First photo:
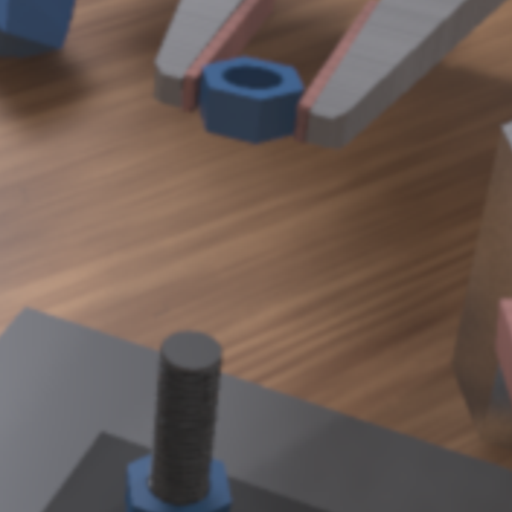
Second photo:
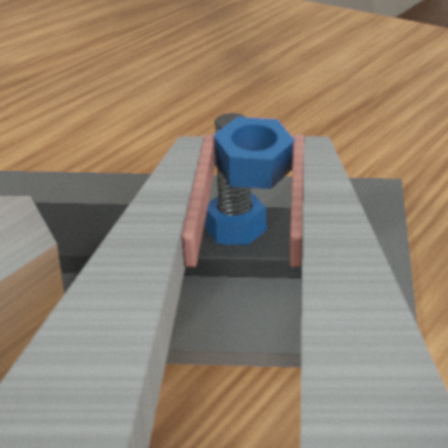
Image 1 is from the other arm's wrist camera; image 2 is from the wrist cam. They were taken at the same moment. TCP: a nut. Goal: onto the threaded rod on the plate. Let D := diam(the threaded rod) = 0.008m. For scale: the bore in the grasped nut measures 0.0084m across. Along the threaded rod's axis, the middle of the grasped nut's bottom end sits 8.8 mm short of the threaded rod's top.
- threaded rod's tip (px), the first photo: (191, 349)
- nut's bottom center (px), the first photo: (247, 123)
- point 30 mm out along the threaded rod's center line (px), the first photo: (211, 144)
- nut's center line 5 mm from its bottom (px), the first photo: (251, 89)
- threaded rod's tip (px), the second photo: (231, 119)
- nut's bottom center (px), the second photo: (253, 167)
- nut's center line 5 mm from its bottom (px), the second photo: (254, 145)
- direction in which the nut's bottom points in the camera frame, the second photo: [-0.05, 0.83, 0.56]
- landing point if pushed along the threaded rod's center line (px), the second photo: (255, 208)
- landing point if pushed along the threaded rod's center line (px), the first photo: (242, 176)
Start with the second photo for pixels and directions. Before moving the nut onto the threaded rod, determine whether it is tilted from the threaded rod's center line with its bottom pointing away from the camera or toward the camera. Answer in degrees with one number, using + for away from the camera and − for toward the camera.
+8.1
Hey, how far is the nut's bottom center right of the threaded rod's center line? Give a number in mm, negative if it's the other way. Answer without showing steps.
+4.2
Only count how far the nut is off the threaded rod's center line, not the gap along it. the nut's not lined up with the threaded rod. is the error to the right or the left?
to the right
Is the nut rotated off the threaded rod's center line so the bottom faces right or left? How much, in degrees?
left, 2.1°
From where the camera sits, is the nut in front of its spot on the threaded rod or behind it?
in front
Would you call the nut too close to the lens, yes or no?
Yes
